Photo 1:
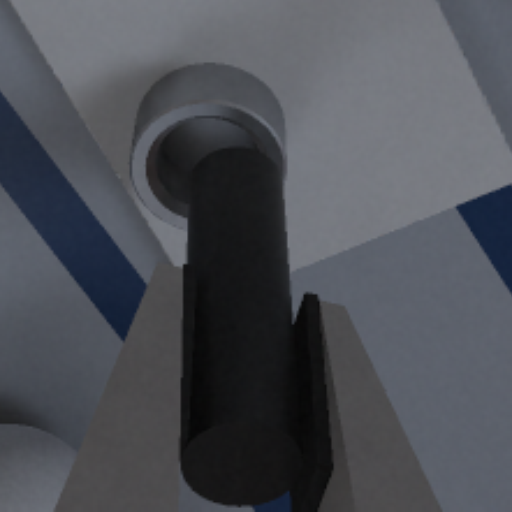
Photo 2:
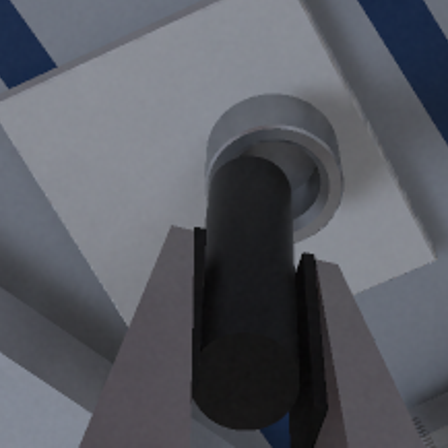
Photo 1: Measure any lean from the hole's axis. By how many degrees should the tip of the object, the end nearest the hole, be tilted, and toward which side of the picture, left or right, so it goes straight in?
2° to the right
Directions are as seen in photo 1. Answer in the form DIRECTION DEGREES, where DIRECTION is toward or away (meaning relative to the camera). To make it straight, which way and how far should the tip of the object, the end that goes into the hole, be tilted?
away 5
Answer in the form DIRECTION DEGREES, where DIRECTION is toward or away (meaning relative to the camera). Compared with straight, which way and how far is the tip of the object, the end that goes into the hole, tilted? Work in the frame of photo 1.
toward 5
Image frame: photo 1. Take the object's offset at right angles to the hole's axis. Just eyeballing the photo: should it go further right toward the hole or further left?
It should go further left.
